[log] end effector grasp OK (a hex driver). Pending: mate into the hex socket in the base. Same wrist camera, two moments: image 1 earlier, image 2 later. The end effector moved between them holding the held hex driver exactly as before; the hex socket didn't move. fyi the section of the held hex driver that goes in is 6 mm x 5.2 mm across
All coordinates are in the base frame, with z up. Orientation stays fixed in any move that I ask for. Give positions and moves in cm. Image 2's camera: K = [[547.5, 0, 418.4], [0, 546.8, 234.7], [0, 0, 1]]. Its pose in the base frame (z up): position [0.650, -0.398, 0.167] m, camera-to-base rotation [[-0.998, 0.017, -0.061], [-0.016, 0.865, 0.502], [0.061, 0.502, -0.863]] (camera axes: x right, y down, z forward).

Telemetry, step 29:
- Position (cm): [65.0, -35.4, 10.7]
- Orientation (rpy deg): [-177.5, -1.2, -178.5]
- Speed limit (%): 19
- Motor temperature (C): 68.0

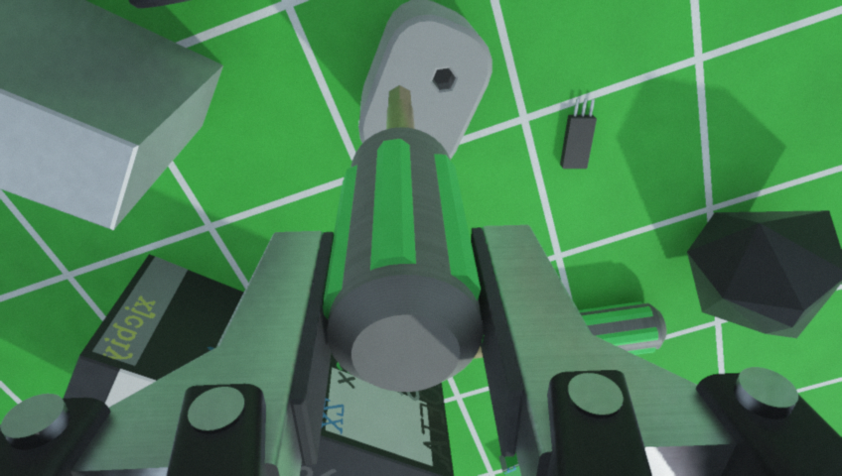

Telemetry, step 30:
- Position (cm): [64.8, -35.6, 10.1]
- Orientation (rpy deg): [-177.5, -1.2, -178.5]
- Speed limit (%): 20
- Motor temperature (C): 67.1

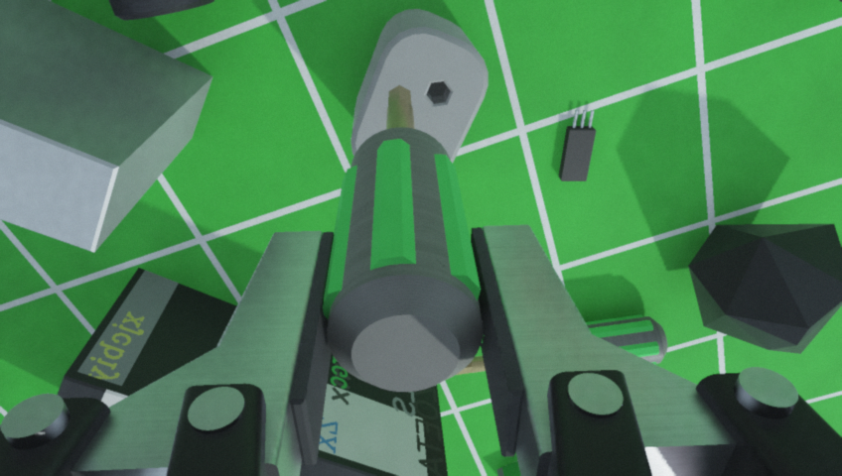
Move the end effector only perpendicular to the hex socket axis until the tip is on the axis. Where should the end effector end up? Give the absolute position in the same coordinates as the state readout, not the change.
[63.8, -35.5, 10.1]
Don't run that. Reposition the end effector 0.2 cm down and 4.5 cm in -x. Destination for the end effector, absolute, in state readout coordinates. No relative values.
[60.3, -35.6, 9.9]
